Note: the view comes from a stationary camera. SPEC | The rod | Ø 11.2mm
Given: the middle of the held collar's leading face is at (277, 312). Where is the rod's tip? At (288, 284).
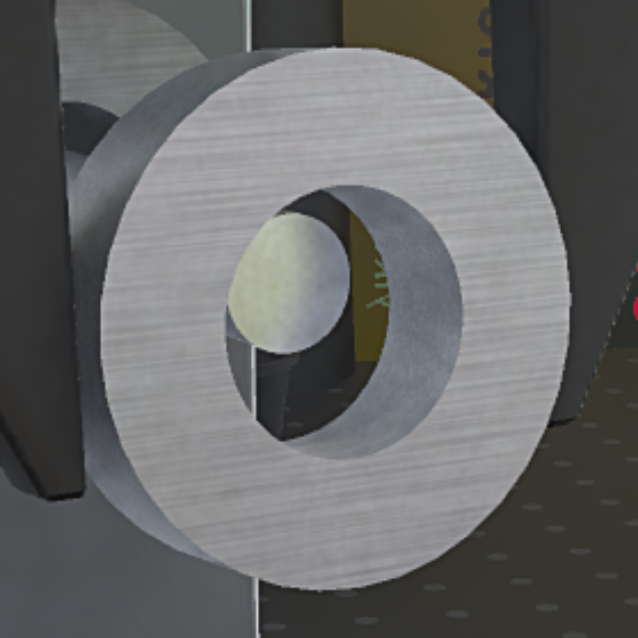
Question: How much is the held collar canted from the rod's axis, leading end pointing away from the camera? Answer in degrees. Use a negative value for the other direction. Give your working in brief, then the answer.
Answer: If it were straight, the held collar would be seen about 30° from end-on
It's seen about 29° from end-on
Its back end leans 30 - 29 = 1° nearer to the camera, so its leading end points further from the camera
Answer: 1

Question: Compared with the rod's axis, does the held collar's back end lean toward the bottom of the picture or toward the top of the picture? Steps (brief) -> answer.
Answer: Leading end at (277, 312)
10 mm back along its center line: (340, 322)
If it were straight, that would be at (339, 333)
The difference has a component of 10.9 px toward the top of the picture
At about 13.26 px/mm, that's 10.9 / 13.26 = 0.8 mm
Its back end leans asin(0.8 / 10) = 5° that way, so its leading end points toward the bottom of the picture
Answer: up

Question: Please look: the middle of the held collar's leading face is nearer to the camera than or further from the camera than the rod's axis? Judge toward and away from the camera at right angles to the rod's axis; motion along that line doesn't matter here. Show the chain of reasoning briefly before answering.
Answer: Leading end at (277, 312), rod at (288, 284)
Gap along the axis ≈ 1.8 mm
Pushed straight on, it lands at (266, 308)
Its miss has a component of 13.4 px nearer to the camera
Scale that way ≈ 10.91 px/mm
Offset = 13.4 / 10.91 = 1.2 mm
Answer: nearer
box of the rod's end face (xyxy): [226, 214, 349, 353]
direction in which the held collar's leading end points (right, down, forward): [-0.49, -0.16, 0.86]
